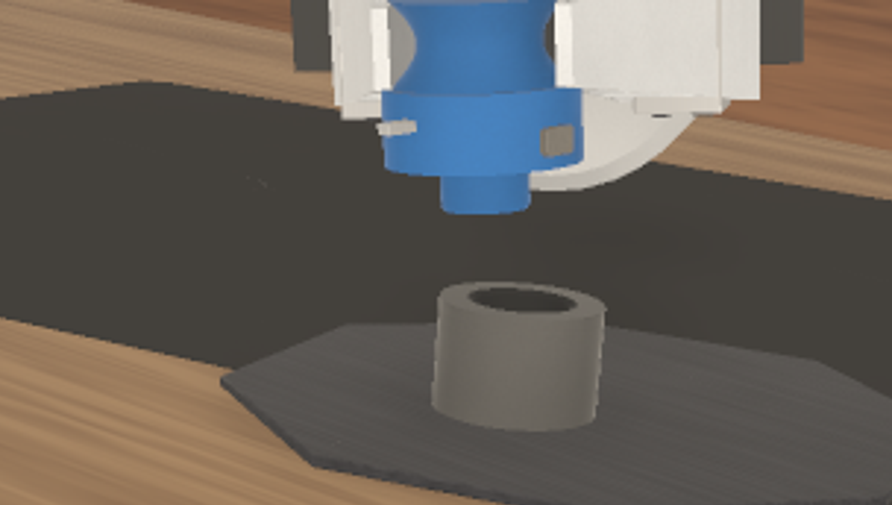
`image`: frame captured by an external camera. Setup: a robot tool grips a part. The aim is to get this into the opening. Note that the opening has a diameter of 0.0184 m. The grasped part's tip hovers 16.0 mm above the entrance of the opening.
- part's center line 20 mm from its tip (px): (481, 93)
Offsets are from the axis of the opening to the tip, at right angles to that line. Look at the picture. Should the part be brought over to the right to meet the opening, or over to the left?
right
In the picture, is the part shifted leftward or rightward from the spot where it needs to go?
It's shifted leftward.
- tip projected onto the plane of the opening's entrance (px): (479, 296)
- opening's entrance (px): (522, 300)
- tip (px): (486, 207)
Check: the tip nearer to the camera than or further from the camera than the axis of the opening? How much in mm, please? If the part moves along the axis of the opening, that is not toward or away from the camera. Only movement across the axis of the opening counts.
Can't tell exactly from this view: probably between 2 mm nearer and 9 mm further. A closer look or another angle would help.
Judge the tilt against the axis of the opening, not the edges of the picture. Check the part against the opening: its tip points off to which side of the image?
Right
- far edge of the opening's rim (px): (522, 289)
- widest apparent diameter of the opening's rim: 100 px
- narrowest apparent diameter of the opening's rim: 21 px
